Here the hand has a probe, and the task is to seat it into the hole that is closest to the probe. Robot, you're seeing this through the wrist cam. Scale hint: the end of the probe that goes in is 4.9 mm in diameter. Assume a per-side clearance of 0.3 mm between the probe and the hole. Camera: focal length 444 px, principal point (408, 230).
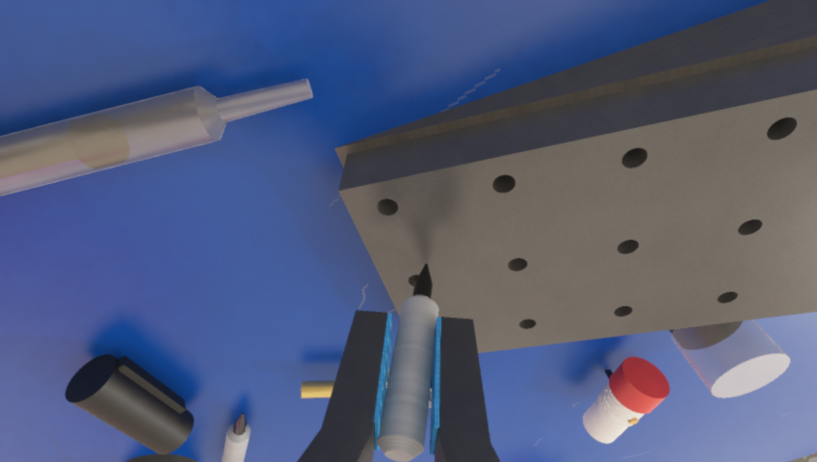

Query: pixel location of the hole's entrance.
(417, 280)

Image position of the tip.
(426, 264)

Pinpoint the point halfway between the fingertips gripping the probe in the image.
(413, 330)

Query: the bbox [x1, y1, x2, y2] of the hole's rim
[408, 274, 426, 286]

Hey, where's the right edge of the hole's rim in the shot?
(426, 281)

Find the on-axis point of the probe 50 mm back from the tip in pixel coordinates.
(400, 447)

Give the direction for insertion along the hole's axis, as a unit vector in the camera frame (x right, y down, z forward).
[0.03, -0.68, 0.73]

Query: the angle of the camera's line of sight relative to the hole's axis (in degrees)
49°

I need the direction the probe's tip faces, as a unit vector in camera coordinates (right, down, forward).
[0.13, -0.67, 0.73]

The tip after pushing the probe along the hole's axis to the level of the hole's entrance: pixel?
(426, 263)

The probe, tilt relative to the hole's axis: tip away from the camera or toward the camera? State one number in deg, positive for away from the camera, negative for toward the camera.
0

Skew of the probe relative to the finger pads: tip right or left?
right

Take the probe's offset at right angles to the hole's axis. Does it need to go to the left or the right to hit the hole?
left

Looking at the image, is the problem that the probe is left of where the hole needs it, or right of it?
It's right of it.

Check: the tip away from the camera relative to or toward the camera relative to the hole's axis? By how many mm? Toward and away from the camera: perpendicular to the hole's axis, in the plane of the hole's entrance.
toward, 7.4 mm

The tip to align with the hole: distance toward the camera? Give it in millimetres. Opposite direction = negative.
-7.4

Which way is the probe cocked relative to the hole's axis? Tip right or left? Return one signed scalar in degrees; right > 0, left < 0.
6

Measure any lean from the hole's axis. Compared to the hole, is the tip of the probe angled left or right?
Right.
